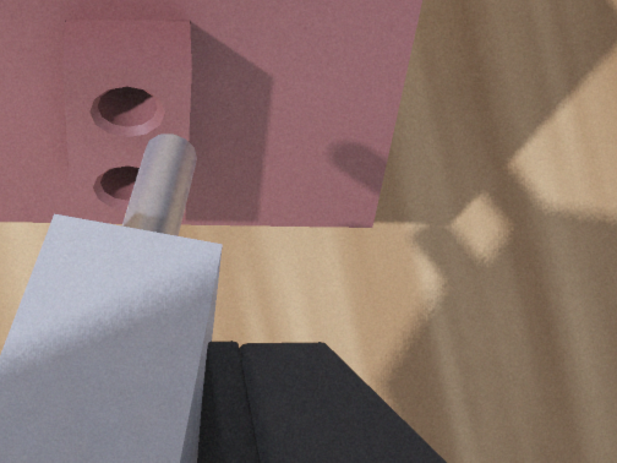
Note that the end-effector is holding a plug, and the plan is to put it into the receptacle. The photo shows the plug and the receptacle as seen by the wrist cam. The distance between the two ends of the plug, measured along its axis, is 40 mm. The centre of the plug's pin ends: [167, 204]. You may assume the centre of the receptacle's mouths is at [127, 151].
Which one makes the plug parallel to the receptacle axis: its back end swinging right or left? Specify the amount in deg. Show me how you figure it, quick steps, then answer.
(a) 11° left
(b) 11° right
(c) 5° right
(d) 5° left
Tip at [167, 204]
20 mm back along its center line: [123, 369]
If it were straight, that would be at [170, 403]
The difference has a component of 46.9 px left
At about 12.48 px/mm, that's 46.9 / 12.48 = 3.8 mm
Its back end leans asin(3.8 / 20) = 11° that way, so its tip points right
Answer: b
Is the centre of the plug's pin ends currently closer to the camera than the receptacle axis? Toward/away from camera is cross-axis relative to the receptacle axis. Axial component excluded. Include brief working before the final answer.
Tip at [167, 204], receptacle at [127, 151]
Gap along the axis ≈ 10.0 mm
Pushed straight in, it lands at [165, 124]
Its miss has a component of 27.7 px closer to the camera
Scale that way ≈ 6.49 px/mm
Offset = 27.7 / 6.49 = 4.3 mm
Answer: Yes
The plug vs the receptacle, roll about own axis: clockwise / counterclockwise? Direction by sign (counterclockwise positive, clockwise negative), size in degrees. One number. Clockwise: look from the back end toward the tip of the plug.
-1
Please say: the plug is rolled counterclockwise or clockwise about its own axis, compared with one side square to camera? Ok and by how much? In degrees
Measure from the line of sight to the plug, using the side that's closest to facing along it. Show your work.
Across its tip, its midline runs from [143, 200] to [190, 208]
Square to the camera, that would run from [144, 197] to [190, 211]
So it's rolled about 8° counterclockwise
Answer: Counterclockwise, 8°
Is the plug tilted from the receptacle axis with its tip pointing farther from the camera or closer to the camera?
Farther
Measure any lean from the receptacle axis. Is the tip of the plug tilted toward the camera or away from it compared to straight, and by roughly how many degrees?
Away from the camera, 11°
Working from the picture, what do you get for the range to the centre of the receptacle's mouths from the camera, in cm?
12.1 cm
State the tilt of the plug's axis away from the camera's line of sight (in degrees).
42°
